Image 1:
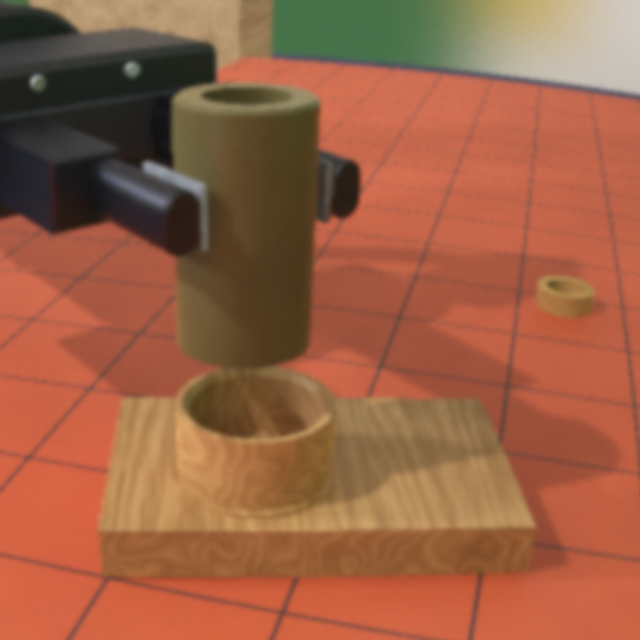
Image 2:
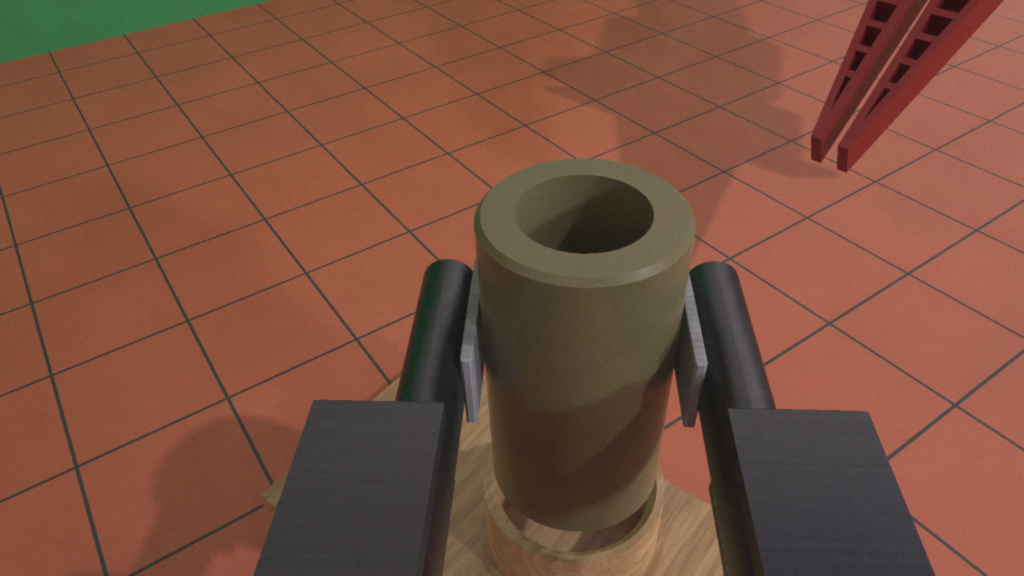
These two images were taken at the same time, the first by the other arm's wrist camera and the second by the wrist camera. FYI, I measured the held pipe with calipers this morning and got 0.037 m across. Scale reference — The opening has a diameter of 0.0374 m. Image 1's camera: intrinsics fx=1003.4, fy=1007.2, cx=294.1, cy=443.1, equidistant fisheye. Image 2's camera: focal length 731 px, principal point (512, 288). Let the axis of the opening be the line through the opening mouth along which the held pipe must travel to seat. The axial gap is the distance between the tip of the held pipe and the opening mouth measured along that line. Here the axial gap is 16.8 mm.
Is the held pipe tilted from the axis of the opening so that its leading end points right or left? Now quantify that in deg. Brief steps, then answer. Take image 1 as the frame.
Leading end at (243, 338)
50 mm back along its center line: (245, 161)
If it were straight, that would be at (245, 161)
The difference has a component of 0.0 px left
At about 3.92 px/mm, that's 0.0 / 3.92 = 0.0 mm
Its upper end leans asin(0.0 / 50) = 0° that way
=> 0°
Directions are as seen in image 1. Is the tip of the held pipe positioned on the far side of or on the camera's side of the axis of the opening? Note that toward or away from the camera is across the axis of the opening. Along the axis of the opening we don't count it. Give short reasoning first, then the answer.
Image 1: leading end at (243, 338), opening at (255, 401)
Image 2: leading end at (574, 458), opening at (573, 479)
Let g be the gap along the axis, d the offset away from image 1's camera, and s the offset to the right in image 1
s ≈ -3.6 mm
In image 1 it looks 17.2 mm out along the axis: 0.88 g + 0.48 d = 17.2
In image 2 it looks 4.6 mm out along the axis: 0.58 g - 0.68 d + 0.46 s = 4.6
Solving: g = 16.8 mm, d = 5.1 mm
=> Far side
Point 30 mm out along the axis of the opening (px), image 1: (257, 301)
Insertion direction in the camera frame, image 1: [-0.03, 0.85, 0.52]
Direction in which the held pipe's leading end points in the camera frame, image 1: [-0.03, 0.85, 0.52]
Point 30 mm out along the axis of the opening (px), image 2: (576, 398)
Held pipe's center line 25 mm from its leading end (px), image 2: (577, 383)
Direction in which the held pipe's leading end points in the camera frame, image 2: [0.03, 0.76, 0.65]
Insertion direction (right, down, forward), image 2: [0.03, 0.76, 0.65]
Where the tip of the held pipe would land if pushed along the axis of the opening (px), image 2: (572, 500)
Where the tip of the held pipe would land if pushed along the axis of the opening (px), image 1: (243, 392)
